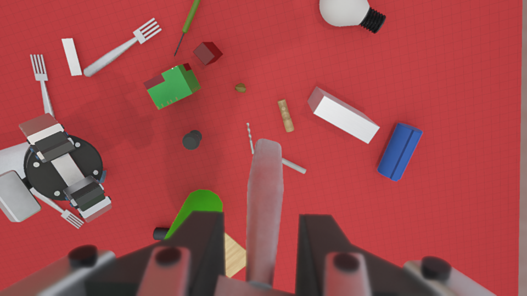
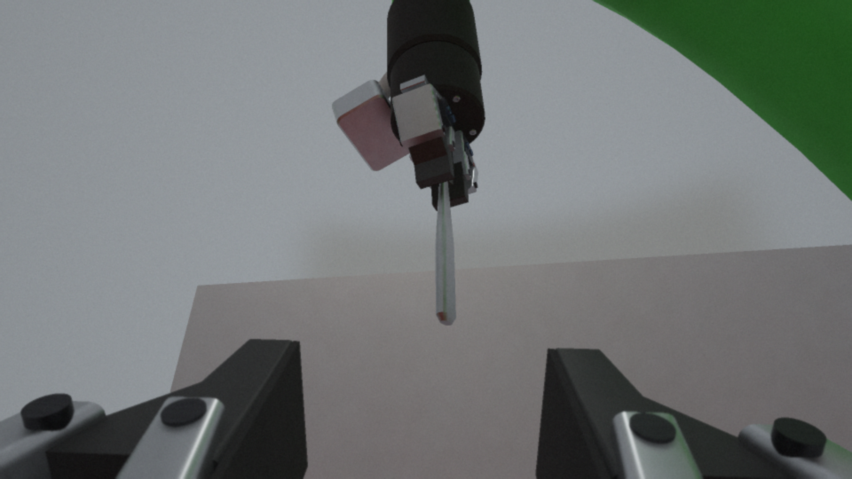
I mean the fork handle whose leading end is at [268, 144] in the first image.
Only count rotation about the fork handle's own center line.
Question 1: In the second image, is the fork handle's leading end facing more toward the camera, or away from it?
toward
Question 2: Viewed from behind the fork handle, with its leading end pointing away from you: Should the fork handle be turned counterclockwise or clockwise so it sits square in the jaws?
counterclockwise
